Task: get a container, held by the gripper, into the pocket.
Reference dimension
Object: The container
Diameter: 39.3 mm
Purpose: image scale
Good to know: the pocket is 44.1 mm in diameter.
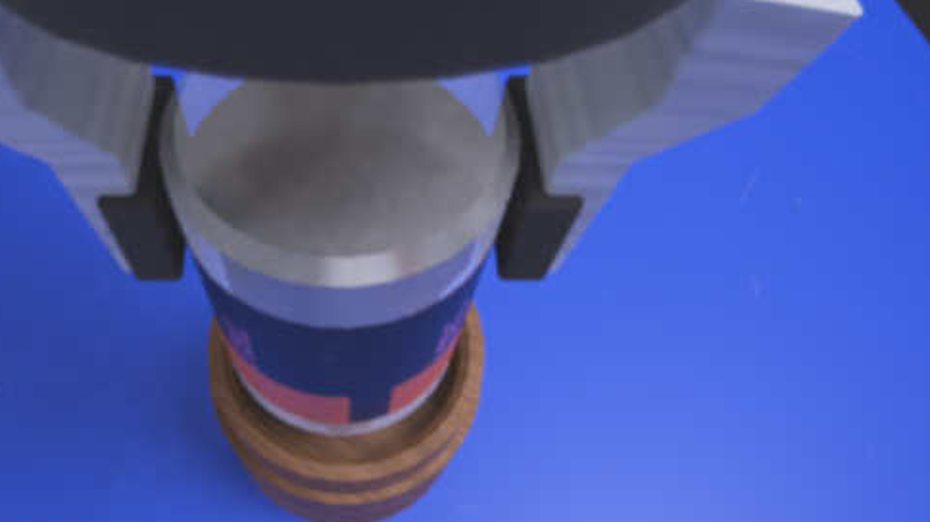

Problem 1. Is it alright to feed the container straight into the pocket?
Yes. It's lined up and straight, so slide it straight in.
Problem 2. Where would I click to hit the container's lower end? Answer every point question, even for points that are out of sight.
(341, 329)
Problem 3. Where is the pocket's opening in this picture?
(346, 343)
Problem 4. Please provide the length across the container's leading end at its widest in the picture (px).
198 px
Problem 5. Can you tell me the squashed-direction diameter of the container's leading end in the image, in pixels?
182 px
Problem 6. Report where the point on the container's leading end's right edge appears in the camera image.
(440, 329)
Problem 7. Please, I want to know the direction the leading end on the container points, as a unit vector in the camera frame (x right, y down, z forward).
[0.00, 0.50, 0.87]
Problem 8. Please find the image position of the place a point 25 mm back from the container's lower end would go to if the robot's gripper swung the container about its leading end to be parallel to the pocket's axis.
(341, 264)
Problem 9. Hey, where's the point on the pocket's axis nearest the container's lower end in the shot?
(346, 323)
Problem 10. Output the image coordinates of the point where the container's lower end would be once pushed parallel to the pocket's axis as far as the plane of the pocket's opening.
(341, 349)
